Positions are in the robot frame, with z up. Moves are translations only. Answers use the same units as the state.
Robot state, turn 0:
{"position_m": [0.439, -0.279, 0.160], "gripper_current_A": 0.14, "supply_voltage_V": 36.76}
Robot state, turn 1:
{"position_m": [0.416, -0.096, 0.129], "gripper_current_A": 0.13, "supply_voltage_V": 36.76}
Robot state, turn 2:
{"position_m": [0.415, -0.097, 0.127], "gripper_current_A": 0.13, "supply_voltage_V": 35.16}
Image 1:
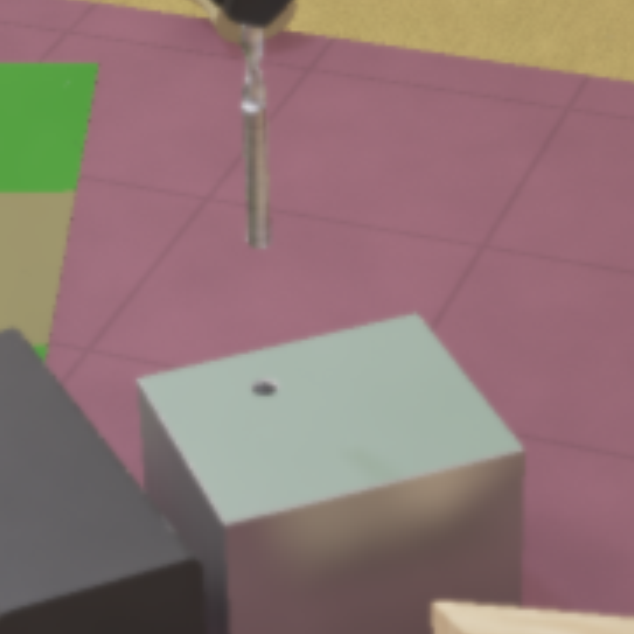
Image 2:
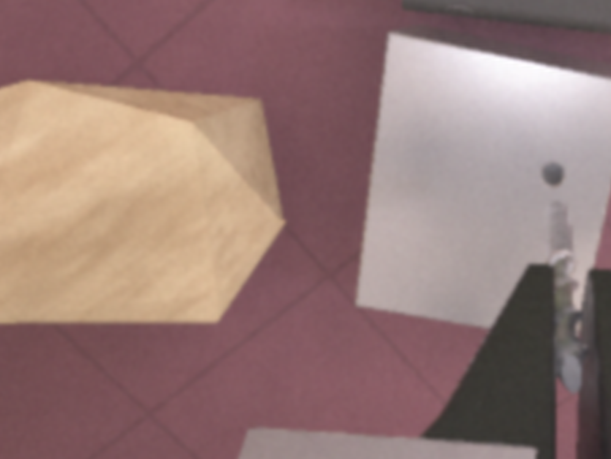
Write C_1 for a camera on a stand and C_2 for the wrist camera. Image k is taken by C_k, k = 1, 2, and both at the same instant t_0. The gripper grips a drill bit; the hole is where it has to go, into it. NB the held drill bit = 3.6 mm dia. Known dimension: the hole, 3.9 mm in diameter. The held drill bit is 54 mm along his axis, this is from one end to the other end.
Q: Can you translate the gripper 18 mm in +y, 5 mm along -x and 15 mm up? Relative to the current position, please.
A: [-0.005, 0.018, 0.015]
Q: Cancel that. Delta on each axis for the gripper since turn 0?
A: [-0.024, 0.182, -0.033]
